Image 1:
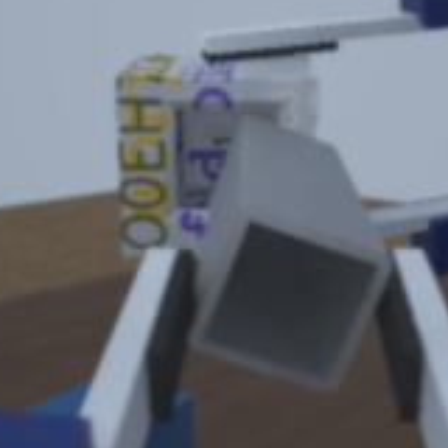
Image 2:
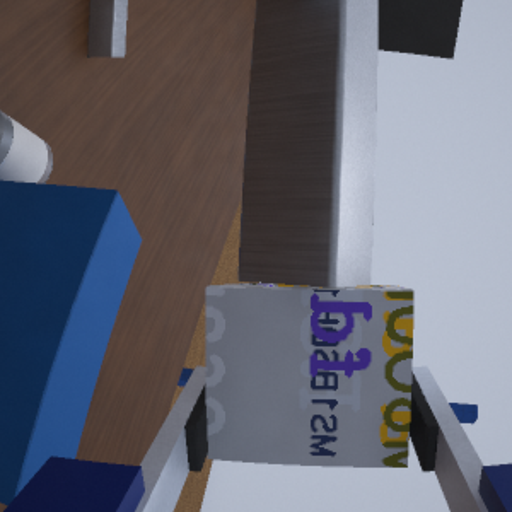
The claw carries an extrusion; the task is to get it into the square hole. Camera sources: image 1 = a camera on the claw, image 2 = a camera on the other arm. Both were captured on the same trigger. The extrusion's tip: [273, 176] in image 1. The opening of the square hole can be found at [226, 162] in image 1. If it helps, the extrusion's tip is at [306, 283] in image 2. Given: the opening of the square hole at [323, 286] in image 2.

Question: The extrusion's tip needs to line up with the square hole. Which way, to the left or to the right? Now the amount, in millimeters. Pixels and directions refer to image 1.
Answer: 9.2 mm left

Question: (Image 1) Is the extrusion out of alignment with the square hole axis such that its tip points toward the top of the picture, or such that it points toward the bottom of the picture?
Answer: Down

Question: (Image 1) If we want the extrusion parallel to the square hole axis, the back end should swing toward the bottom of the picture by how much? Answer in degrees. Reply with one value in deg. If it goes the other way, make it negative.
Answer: +1.8

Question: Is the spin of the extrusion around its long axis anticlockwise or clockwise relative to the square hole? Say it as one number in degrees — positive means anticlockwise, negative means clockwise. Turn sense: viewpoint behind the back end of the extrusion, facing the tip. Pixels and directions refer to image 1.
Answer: -21.2

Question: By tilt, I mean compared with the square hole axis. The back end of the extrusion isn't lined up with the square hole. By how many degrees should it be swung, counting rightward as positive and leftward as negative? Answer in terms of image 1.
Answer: -1.6°

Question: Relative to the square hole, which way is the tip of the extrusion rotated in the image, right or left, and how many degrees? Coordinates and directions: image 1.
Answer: Left, 1.6 degrees

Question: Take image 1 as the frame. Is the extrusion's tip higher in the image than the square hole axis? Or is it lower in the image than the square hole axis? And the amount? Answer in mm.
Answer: 2.7 mm lower

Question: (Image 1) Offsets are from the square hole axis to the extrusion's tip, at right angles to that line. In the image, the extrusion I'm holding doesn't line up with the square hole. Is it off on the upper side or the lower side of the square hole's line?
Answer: lower

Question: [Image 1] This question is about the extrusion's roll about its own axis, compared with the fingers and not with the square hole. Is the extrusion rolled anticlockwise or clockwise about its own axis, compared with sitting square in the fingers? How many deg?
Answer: 21.1 degrees clockwise
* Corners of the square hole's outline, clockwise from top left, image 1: [173, 110], [279, 110], [279, 212], [175, 212]
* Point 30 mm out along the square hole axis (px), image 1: [217, 207]
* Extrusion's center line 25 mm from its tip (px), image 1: [277, 210]
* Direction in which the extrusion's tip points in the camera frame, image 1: [-0.05, -0.08, 1.00]
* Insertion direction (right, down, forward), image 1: [-0.02, -0.11, 0.99]
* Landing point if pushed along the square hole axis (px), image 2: [306, 286]
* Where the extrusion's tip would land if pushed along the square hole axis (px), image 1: [273, 175]
